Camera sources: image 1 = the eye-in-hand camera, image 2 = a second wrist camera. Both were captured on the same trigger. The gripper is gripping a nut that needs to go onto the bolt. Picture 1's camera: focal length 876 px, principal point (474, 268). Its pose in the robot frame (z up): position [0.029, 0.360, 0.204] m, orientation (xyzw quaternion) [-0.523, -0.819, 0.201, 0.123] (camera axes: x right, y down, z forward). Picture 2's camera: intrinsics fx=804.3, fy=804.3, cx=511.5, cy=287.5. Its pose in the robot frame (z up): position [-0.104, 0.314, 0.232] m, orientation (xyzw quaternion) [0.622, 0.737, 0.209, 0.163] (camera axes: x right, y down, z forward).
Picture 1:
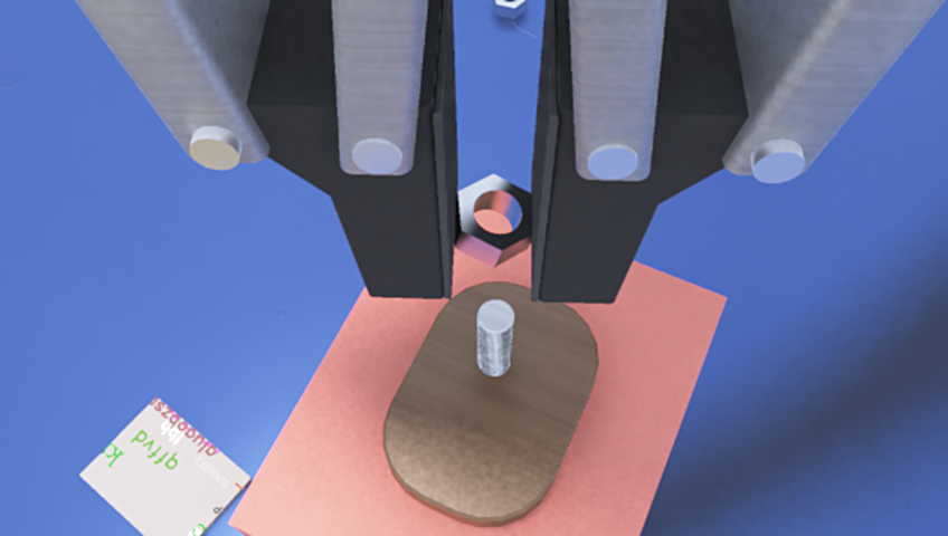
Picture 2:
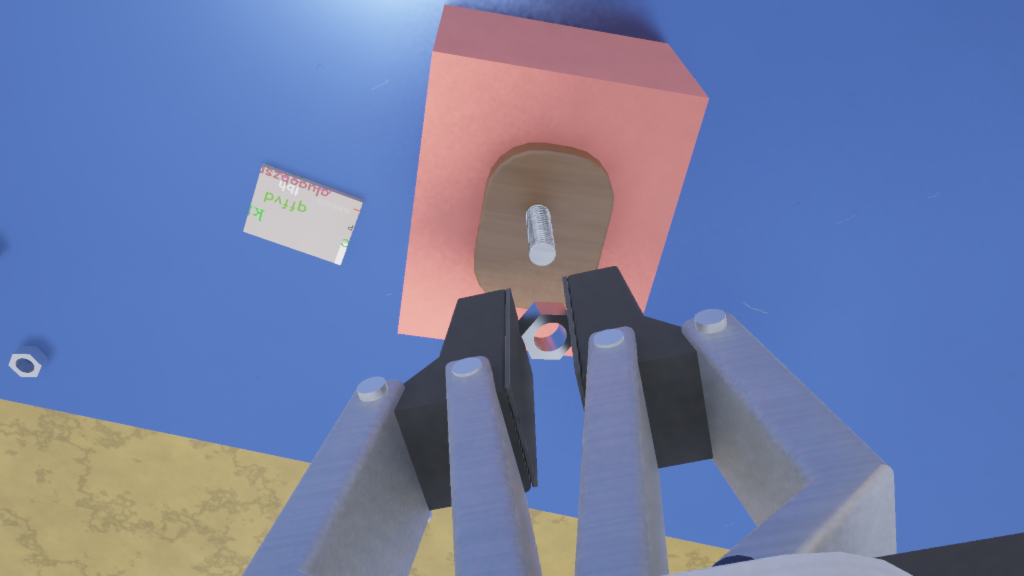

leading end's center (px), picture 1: (489, 230)
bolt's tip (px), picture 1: (495, 315)
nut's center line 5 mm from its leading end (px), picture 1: (497, 212)
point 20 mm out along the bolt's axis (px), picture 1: (498, 256)
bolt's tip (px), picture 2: (542, 254)
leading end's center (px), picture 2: (543, 323)
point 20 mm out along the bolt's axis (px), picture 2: (547, 302)
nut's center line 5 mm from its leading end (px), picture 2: (550, 337)
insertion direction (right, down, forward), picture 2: [-0.02, -0.51, 0.86]
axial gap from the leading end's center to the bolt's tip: 27.0 mm
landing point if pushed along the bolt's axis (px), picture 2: (536, 256)
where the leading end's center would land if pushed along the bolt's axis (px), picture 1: (487, 315)

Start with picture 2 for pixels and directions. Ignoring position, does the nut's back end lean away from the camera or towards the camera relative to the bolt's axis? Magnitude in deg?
towards, 1°

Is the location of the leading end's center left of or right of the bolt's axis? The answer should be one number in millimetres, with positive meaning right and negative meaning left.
-1.3

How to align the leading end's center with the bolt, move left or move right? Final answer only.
right

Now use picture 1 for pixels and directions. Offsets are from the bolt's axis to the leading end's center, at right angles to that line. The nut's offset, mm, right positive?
-1.3 mm
